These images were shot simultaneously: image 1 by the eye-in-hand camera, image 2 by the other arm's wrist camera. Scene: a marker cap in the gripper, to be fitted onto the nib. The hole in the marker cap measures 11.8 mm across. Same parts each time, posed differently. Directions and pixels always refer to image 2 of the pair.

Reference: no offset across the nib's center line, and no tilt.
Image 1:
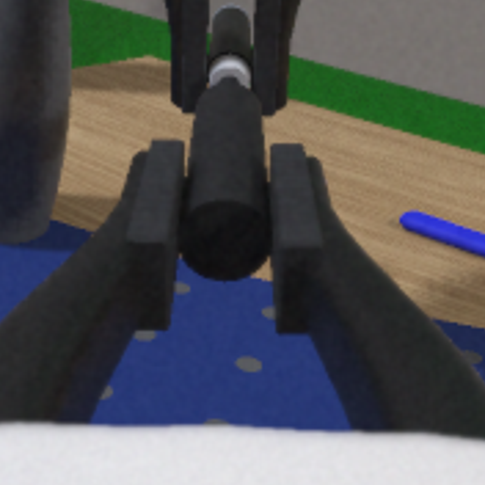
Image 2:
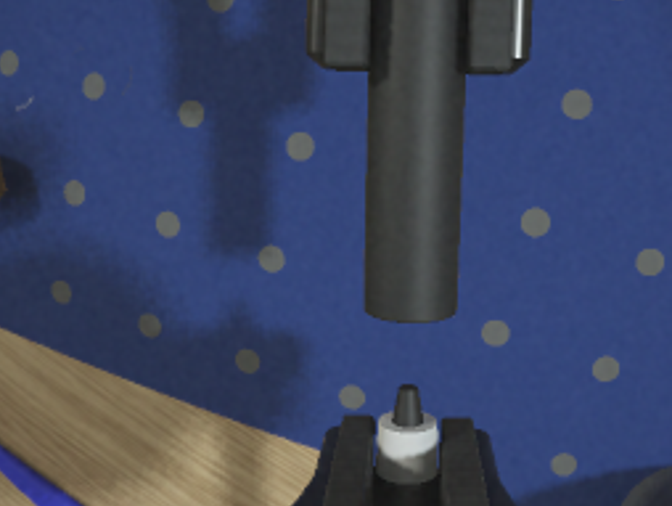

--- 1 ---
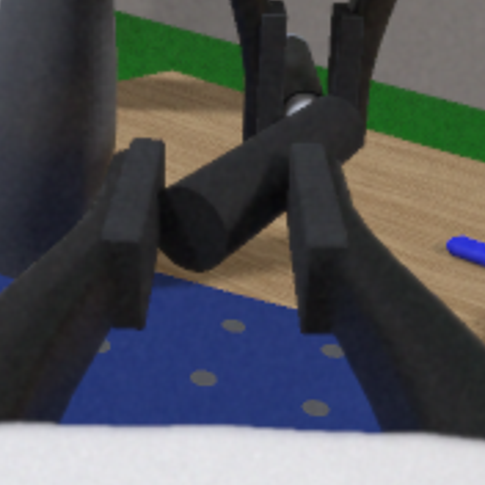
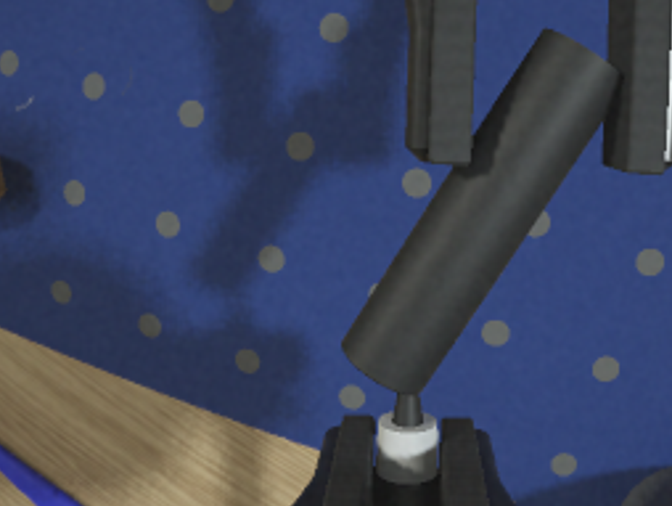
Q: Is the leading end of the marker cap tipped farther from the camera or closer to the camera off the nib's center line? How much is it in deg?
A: Farther, 2°
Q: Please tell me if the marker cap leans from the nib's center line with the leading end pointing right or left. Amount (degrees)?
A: Left, 31°
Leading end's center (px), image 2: (381, 367)
